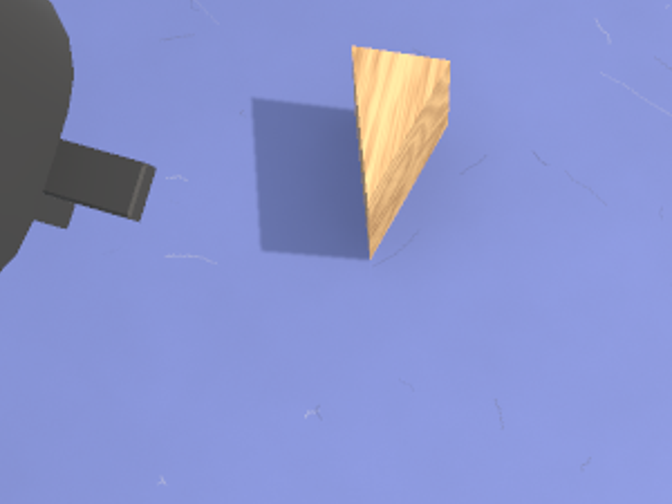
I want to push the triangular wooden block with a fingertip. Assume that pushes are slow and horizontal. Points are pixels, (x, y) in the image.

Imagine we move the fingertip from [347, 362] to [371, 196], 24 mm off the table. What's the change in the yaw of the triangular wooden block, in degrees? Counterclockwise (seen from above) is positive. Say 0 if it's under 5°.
0
